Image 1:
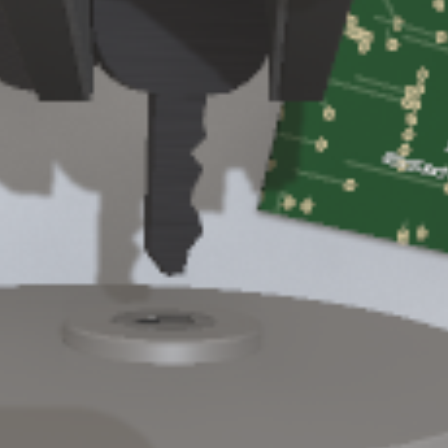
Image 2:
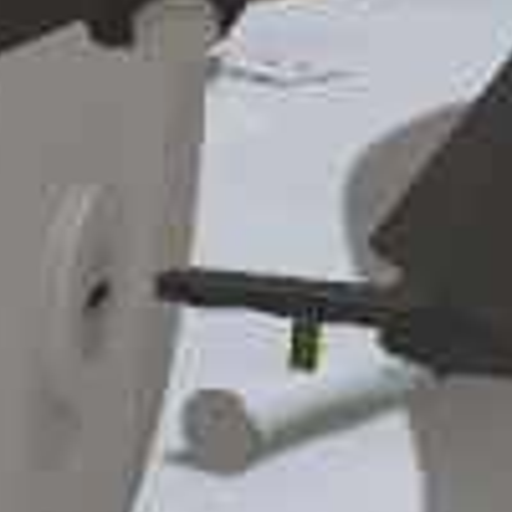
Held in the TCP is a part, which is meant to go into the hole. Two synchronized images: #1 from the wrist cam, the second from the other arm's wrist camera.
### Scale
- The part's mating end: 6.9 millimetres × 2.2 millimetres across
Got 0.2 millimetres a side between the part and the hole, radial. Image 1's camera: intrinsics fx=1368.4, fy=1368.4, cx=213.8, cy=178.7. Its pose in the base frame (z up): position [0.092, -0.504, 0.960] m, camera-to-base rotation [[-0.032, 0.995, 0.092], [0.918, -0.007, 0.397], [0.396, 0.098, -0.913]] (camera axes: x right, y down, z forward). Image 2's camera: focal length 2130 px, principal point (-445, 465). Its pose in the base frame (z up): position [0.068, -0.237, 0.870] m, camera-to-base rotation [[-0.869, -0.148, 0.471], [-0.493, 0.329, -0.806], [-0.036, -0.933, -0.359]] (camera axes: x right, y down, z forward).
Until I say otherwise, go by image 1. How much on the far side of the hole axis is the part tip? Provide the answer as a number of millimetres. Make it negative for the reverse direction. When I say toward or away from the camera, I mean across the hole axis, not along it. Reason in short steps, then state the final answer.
Image 1: tip at (172, 273), hole at (164, 320)
Image 2: tip at (158, 284), hole at (97, 297)
Let g be the gap along the axis, d the offset away from image 1's camera, and s the offset to the right in image 1
s ≈ 0.8 mm
In image 1 it looks 5.6 mm out along the axis: 0.98 g + 0.2 d = 5.6
In image 2 it looks -2.0 mm across the axis (down is positive): 1.0 d - 0.08 s = -2.0
Solving: g = 6.1 mm, d = -1.9 mm
So: -1.9
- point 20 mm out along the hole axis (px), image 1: (169, 156)
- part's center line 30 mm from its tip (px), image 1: (181, 23)
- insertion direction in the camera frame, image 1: [-0.03, 1.00, 0.09]
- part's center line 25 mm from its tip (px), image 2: (424, 312)
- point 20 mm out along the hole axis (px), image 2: (301, 320)
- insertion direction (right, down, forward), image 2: [-0.87, -0.15, 0.47]
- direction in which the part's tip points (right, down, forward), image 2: [-0.87, -0.15, 0.48]
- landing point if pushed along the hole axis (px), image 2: (98, 277)
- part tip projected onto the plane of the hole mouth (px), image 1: (171, 323)
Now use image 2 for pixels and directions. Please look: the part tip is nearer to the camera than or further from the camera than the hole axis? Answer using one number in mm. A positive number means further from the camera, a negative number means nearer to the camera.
-0.7
